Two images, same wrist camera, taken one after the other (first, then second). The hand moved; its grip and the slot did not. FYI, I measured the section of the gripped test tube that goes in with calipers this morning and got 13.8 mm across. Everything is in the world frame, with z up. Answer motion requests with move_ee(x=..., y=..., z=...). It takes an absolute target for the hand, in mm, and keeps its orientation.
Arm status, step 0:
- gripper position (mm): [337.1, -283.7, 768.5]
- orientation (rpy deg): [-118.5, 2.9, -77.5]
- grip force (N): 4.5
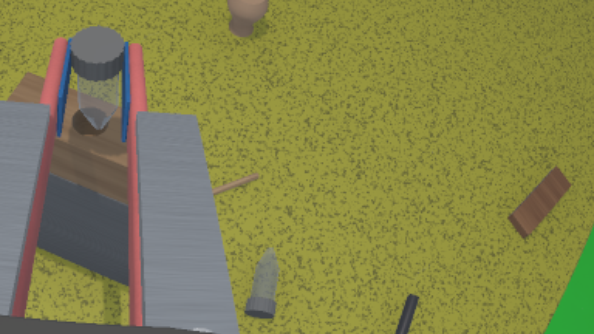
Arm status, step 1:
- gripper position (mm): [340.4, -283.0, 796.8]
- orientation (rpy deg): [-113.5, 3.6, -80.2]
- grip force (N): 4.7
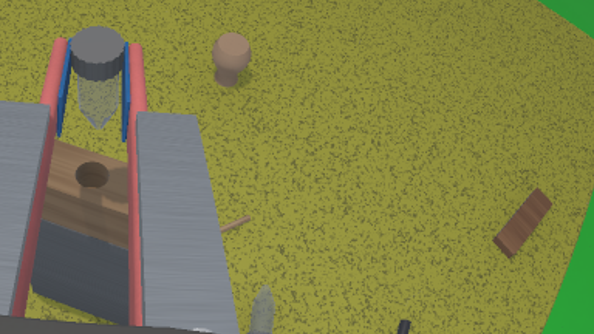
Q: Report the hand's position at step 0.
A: [337.1, -283.7, 768.5]
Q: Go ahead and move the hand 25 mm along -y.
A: move_ee(x=340.4, y=-308.0, z=796.8)
